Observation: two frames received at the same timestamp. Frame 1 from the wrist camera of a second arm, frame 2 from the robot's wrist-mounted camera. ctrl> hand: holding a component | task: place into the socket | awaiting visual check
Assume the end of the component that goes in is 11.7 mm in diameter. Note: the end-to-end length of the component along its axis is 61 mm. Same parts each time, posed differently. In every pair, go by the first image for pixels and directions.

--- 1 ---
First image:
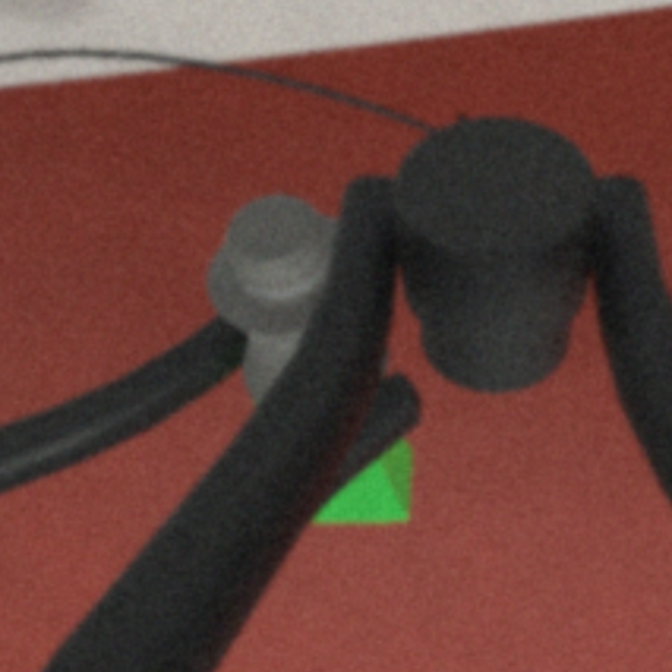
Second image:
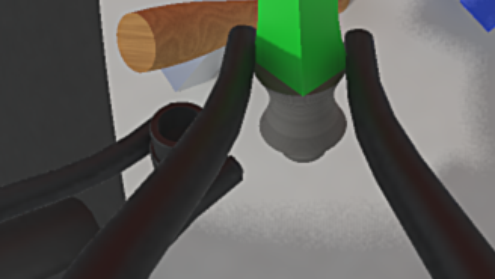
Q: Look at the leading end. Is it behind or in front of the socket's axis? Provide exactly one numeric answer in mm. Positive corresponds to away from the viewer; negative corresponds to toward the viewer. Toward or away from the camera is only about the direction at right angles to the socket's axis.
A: 21.9

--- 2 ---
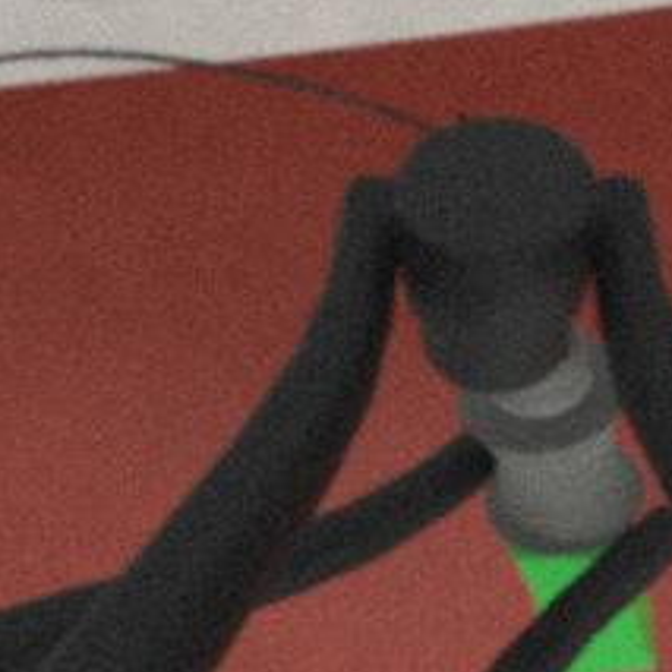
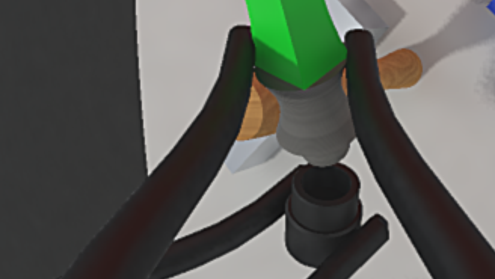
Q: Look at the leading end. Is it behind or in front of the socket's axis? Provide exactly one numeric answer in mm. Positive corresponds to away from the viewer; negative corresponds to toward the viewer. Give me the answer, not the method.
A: 3.8

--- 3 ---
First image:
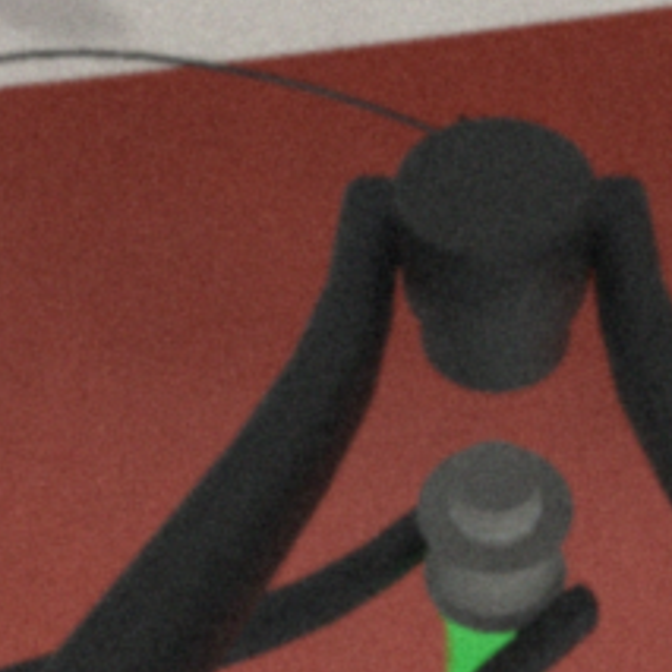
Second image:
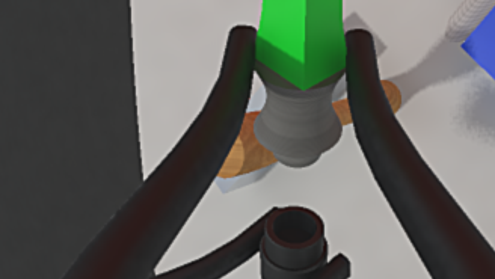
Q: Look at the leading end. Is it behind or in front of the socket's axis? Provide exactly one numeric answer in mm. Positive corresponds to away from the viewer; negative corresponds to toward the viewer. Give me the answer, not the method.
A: 0.0
